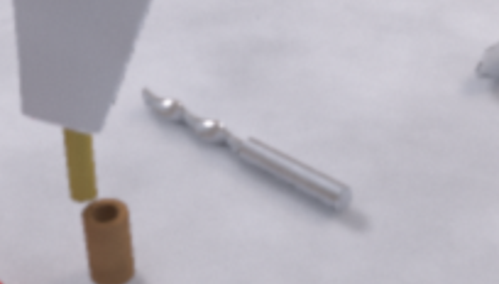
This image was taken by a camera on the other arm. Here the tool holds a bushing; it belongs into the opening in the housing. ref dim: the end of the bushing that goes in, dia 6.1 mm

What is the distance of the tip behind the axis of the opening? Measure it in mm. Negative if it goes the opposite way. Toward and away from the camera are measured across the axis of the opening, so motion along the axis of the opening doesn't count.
4.3
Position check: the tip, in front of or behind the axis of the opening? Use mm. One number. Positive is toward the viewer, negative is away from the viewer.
-4.3
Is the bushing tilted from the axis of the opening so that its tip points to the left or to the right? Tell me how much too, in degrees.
left, 2°
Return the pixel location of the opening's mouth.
(105, 212)
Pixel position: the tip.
(83, 195)
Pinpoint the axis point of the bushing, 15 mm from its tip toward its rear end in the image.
(77, 134)
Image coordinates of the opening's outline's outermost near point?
(106, 221)
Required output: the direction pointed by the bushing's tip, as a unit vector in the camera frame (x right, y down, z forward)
[0.03, 0.90, 0.44]
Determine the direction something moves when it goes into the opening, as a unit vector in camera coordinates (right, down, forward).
[0.04, 0.85, 0.53]
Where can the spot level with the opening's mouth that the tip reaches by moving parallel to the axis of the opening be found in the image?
(84, 203)
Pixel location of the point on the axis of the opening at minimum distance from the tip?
(104, 204)
